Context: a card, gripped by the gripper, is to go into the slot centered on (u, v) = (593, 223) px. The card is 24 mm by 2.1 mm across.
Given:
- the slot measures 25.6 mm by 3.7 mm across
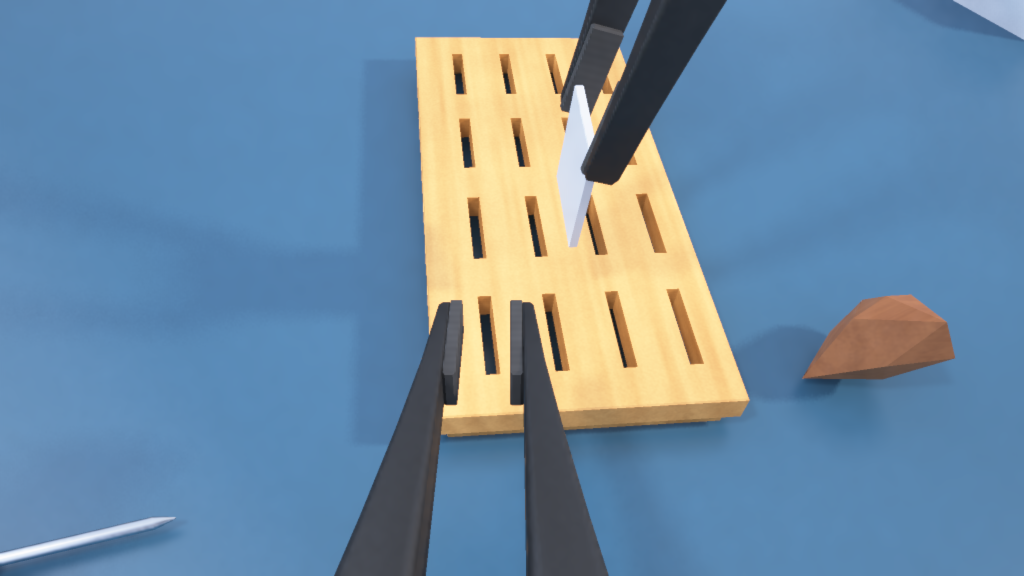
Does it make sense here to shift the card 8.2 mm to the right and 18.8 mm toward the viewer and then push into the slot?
No. That move goes the wrong way. Tilt the card's top 2.4° to the left and 7.3° away from the viewer, pivoting on its bottom. Shift the card 8.2 mm to the right and 18.8 mm away from the viewer. Then guide it straight in.

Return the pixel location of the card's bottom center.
(566, 210)

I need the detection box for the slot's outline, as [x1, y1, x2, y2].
[580, 194, 608, 255]

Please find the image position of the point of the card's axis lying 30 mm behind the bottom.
(585, 127)

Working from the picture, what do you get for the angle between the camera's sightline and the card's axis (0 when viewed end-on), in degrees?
40.4°

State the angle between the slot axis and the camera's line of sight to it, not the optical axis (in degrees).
47.1°

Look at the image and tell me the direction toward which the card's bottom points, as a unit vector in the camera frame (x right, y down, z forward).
[-0.09, 0.55, 0.83]

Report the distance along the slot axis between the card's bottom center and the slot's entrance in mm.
20.2 mm

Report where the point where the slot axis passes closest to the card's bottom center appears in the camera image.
(604, 171)

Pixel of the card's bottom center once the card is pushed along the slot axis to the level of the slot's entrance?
(557, 263)
